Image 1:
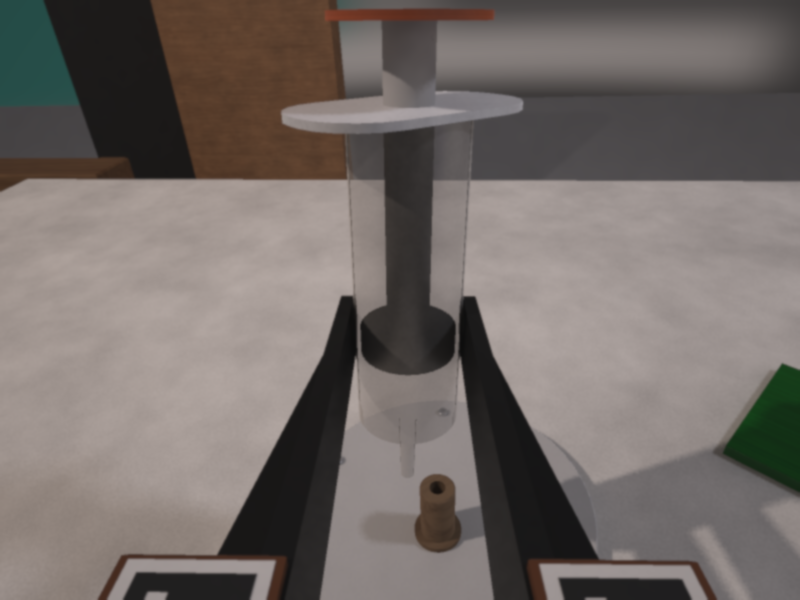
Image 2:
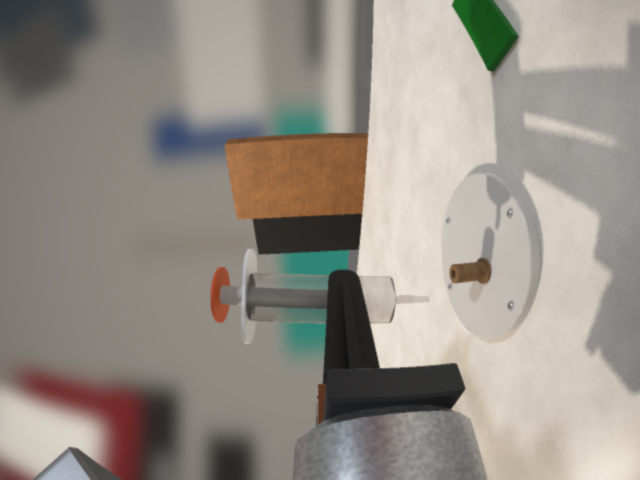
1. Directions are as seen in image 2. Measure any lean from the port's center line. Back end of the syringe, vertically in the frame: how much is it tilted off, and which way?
4.8°, up
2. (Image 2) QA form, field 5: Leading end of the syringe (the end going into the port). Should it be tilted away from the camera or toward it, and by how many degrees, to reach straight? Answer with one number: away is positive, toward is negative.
2.0°
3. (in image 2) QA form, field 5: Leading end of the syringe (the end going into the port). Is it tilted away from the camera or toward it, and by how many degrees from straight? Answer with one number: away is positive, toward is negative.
-2.0°
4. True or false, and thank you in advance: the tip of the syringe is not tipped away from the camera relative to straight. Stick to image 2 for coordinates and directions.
True
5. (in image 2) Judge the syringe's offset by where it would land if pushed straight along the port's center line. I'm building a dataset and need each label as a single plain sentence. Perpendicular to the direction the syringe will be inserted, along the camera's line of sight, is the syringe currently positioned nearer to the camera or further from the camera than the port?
It is positioned nearer to the camera.
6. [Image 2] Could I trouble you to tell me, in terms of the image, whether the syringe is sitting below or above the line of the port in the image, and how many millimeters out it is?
Below, 12 mm
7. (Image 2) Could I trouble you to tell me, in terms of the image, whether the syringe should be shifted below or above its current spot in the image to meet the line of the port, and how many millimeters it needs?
Above, 12 mm
